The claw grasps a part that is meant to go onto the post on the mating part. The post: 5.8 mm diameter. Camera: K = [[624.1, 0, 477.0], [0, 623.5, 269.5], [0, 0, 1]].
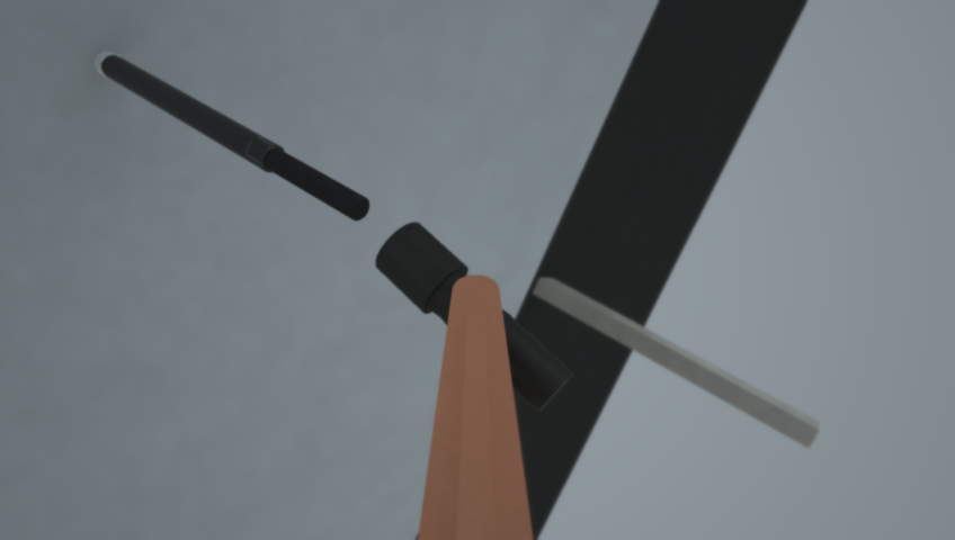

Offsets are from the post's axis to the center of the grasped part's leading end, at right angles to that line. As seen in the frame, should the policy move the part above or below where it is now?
Above

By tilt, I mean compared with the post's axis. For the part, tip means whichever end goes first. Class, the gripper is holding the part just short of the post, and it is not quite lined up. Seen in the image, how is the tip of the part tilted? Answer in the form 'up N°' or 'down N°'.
up 12°

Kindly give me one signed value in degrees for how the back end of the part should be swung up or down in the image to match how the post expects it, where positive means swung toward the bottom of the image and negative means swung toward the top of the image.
-12°

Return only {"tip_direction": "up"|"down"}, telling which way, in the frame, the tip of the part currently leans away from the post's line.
{"tip_direction": "up"}

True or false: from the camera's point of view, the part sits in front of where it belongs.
False

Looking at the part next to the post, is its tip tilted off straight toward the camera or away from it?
Its tip is tilted off toward the camera.
